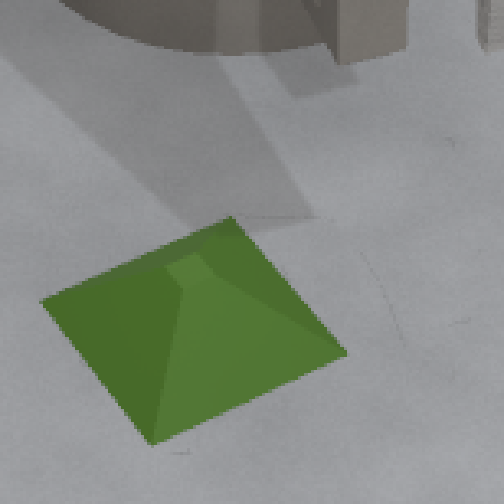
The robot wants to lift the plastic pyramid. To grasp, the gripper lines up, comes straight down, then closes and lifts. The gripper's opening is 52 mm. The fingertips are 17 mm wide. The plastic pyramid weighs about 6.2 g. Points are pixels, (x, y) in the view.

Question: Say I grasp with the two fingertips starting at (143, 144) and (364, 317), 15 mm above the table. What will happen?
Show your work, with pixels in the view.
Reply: Way in: clear.
Between the pads: nothing. They close 2 mm short of it.
Answer: The fingers miss it, and close on air.
